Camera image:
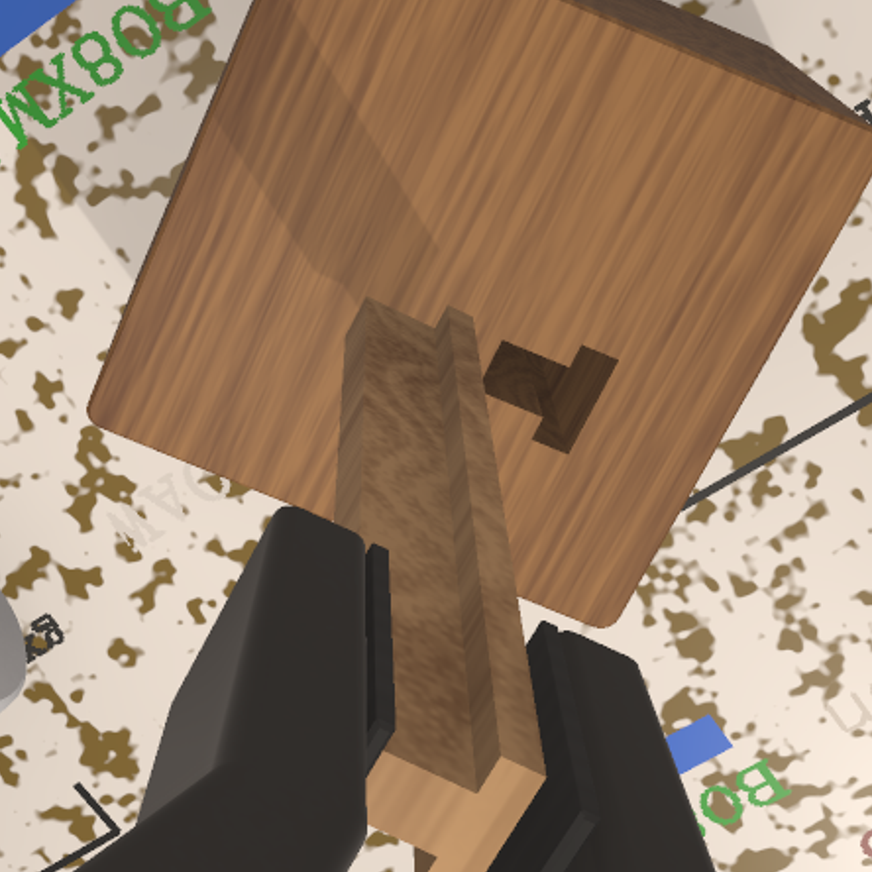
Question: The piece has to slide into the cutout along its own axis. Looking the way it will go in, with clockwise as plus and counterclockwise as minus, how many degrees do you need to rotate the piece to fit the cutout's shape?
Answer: -3°

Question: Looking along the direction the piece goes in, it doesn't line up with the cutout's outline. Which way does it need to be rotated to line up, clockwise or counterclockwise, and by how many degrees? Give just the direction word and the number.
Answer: counterclockwise 3

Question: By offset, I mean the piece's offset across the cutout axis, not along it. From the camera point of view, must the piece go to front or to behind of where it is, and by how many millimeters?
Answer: To behind, 11.5 mm

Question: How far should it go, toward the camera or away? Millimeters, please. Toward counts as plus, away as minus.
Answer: -11.5 mm

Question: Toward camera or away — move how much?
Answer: 11.5 mm away from the camera.

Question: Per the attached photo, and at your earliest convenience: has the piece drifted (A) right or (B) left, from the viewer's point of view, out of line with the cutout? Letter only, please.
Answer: B

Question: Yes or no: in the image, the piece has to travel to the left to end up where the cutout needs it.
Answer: No

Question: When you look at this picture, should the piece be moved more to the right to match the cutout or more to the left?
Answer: right
